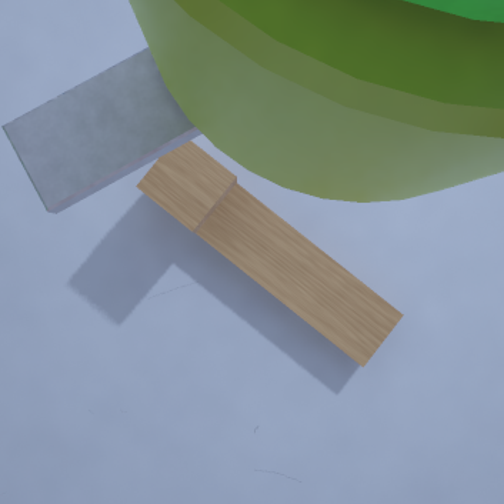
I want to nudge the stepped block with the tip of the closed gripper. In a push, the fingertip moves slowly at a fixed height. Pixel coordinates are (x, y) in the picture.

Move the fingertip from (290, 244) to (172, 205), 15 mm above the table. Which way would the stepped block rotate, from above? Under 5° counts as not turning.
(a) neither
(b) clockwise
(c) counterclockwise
a
